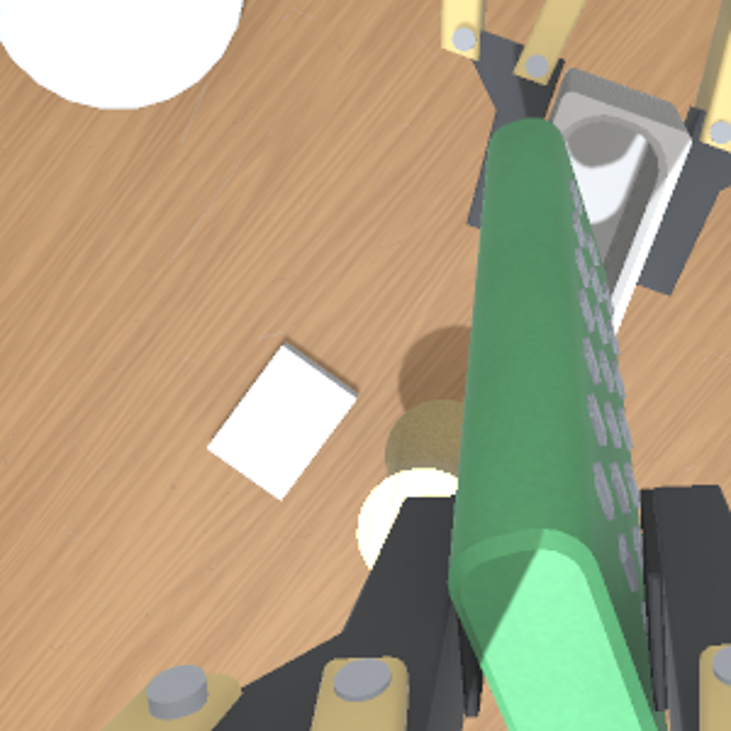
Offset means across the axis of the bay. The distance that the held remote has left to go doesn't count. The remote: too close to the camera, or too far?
Too close

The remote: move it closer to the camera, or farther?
Farther

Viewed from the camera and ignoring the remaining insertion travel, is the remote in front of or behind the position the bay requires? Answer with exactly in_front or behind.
in_front

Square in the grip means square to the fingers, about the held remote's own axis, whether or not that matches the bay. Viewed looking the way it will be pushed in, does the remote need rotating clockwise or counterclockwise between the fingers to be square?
clockwise

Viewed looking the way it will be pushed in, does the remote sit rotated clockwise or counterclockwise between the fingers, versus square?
counterclockwise

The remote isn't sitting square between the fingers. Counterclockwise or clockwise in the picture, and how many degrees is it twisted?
Counterclockwise, 13°

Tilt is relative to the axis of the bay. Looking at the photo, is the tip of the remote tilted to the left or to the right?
To the left.

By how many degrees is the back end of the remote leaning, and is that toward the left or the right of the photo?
3°, toward the right.

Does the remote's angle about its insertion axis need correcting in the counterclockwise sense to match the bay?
No.

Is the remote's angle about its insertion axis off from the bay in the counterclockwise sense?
Yes.

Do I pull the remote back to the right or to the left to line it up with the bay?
right

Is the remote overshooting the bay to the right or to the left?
left

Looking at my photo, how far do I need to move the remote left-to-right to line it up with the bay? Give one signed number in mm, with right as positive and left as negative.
+6.4 mm

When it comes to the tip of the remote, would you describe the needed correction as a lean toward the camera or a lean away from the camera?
Away

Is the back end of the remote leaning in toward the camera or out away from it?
away

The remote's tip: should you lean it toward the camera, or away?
away
